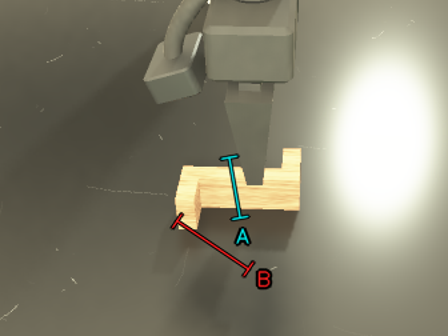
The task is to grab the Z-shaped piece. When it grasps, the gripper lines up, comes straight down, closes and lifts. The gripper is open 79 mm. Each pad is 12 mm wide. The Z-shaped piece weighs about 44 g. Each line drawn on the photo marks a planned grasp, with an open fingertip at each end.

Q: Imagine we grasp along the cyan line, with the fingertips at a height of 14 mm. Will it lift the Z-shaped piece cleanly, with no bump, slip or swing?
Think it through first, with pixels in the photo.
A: Open fingertips: (229, 157) and (240, 217)
Way in: clear.
The fingers overlap it by 18 mm from their tips.
Width at the pads: 17 mm
Once gripped, the pads press on it head-on.
Weight: about 44 g
Center of mass: (241, 188), 5 mm horizontally from the middle of where it's gripped
The pads can hold that.
Answer: Yes.
